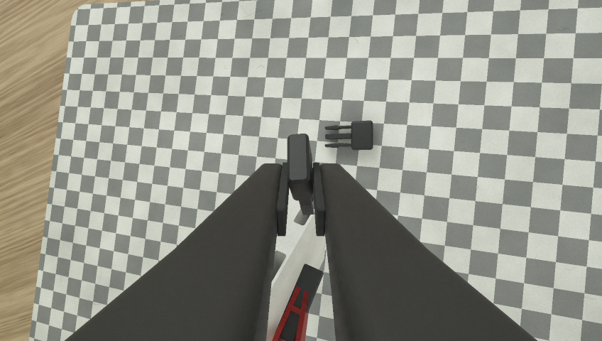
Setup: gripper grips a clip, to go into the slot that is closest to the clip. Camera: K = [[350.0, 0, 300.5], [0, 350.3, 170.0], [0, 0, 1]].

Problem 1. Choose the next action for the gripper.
Tilt the clip's back end 7° to the right and 13° further from the camera, pivoting on its tip. Turn it 26° clockwise, as seen from its back end. Move the clip 0.6 mm to the left and 6.2 mm further from the camera. Then guide it straight in.
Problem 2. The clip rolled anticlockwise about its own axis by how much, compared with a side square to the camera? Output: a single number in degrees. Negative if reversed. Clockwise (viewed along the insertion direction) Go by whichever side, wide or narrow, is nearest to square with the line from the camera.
-11
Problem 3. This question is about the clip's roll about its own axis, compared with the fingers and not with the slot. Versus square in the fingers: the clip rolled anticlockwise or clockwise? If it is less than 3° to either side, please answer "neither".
neither
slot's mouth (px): (306, 210)
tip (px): (308, 198)
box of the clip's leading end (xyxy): [302, 183, 314, 215]
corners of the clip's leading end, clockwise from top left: (302, 184), (313, 183), (314, 214), (302, 215)
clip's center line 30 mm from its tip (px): (299, 162)
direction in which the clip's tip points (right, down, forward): [0.12, 0.50, 0.86]
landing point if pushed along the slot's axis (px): (307, 221)
